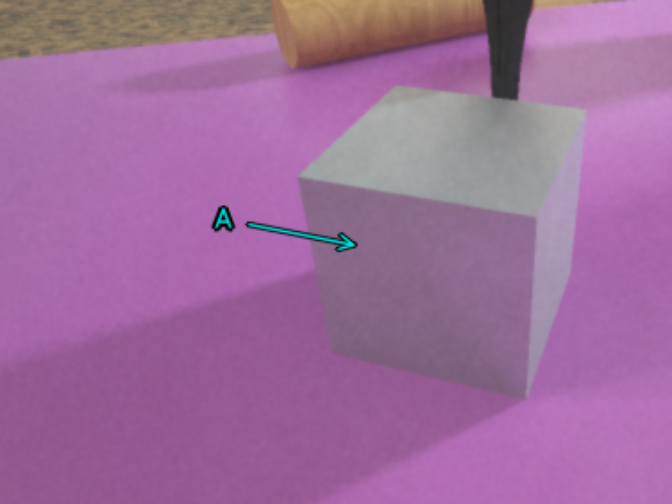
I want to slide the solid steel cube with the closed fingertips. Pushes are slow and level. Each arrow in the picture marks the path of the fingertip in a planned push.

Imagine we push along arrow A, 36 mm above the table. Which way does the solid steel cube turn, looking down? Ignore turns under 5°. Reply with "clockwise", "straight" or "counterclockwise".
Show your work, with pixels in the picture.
The push goes from (248, 224) to (353, 244).
In the picture, it goes mostly right.
The center of mass is at (457, 233). Projected to the push's height, it's at (456, 214).
The push's line passes below the center of mass.
Pushing right, below the center of mass, turns it counterclockwise.
Answer: counterclockwise
